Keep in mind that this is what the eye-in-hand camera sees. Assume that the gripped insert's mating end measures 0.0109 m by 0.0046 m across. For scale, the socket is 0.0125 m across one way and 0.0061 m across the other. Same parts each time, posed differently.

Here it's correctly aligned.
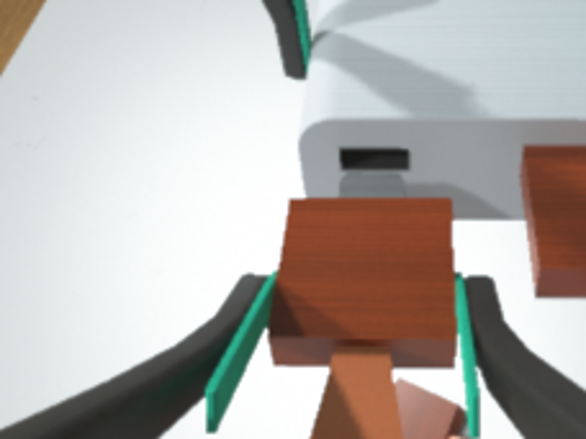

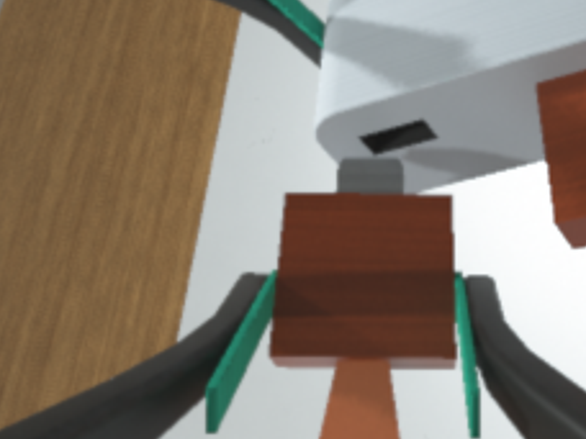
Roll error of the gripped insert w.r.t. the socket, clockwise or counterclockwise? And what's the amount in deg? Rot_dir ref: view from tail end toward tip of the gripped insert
25 deg clockwise

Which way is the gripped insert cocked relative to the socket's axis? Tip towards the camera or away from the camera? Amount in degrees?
10 deg towards

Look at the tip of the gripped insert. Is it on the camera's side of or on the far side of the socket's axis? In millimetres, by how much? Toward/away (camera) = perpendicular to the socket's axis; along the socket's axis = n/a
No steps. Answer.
1.7 mm to the far side

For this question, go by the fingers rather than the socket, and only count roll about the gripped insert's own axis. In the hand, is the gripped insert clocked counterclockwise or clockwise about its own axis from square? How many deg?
0 deg

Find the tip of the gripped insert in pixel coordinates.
(371,162)

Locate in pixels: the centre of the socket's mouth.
(398,137)

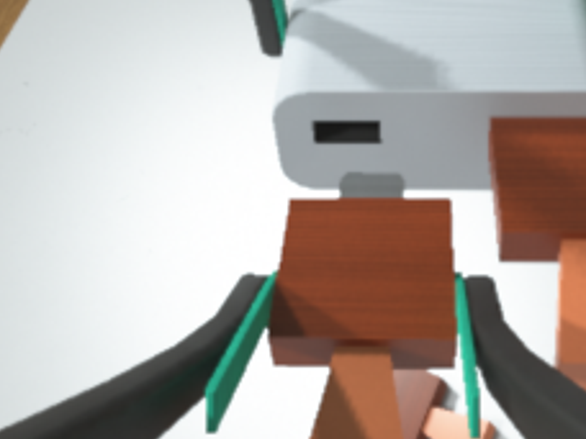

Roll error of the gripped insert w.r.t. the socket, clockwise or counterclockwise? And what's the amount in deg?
0 deg

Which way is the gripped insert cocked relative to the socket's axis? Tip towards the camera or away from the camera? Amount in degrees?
1 deg away

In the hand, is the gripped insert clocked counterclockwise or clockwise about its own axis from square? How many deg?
0 deg

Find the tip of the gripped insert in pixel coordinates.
(373,179)

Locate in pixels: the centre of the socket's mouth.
(346,132)

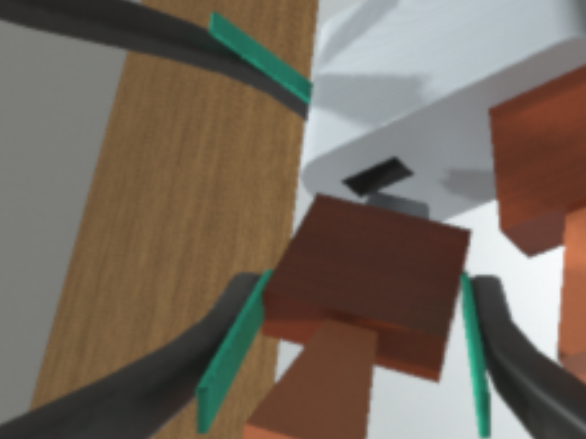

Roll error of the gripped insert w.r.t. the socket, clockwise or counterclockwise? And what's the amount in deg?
39 deg clockwise

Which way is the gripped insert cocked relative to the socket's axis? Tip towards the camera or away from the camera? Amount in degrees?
16 deg away

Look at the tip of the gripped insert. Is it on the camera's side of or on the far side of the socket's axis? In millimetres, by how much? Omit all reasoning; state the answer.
0.6 mm to the far side

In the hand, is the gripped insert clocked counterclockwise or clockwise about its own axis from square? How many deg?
7 deg clockwise

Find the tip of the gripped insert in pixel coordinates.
(400,206)

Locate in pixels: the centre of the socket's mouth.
(377,177)

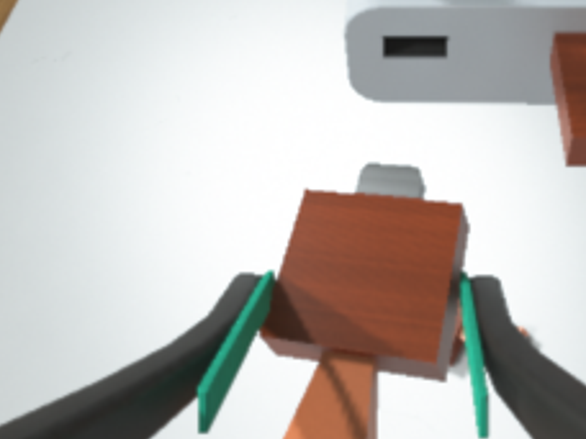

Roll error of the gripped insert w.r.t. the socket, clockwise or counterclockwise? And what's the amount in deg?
10 deg counterclockwise

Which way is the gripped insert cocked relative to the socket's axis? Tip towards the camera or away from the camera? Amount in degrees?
6 deg towards

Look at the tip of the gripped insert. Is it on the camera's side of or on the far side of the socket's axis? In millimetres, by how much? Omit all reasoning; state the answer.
2.3 mm to the far side

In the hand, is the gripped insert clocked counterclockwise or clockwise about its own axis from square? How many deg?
11 deg counterclockwise

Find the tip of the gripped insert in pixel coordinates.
(395,169)

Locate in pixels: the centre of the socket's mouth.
(415,46)

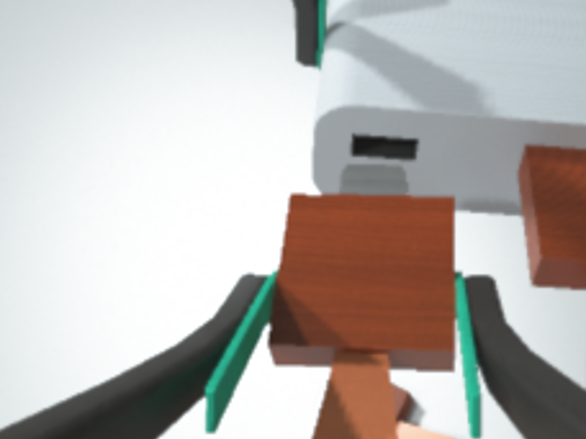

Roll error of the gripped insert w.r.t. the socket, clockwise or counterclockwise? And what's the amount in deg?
6 deg counterclockwise

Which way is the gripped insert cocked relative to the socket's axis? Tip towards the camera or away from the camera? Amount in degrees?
8 deg towards

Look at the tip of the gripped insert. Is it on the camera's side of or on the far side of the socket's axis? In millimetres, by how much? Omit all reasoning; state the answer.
7.2 mm to the camera's side

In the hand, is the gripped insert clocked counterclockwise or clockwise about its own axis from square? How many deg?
0 deg

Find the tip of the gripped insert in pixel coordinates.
(375,170)

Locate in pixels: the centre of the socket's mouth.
(384,147)

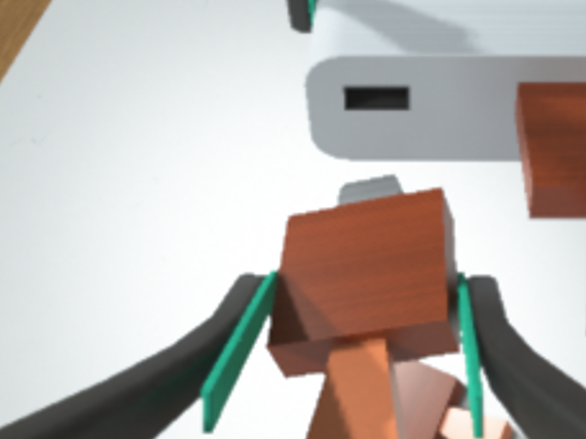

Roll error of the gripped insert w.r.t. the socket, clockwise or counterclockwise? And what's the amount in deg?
15 deg counterclockwise

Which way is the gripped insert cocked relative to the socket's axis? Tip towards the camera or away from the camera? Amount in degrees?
3 deg away

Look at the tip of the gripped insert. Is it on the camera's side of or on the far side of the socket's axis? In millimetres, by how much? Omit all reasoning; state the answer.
4.6 mm to the far side

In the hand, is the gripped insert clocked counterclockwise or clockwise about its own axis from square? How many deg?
15 deg counterclockwise

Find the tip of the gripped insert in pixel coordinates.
(372,185)

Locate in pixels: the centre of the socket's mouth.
(377,98)

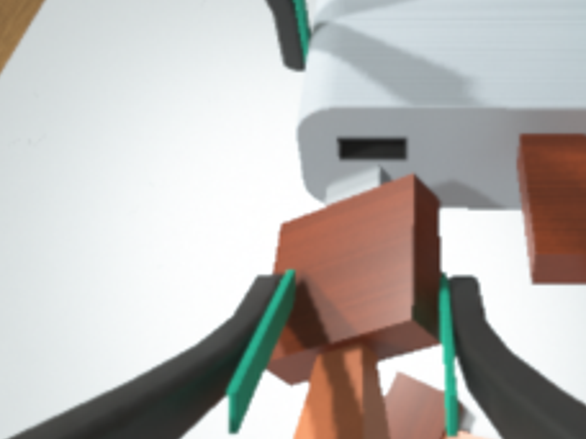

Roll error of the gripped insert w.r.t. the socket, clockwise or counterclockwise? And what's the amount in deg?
31 deg counterclockwise

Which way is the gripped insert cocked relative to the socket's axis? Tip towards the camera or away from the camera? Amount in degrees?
2 deg towards

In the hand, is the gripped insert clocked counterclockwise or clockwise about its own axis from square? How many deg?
31 deg counterclockwise

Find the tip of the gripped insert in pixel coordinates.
(361,177)

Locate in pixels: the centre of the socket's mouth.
(372,148)
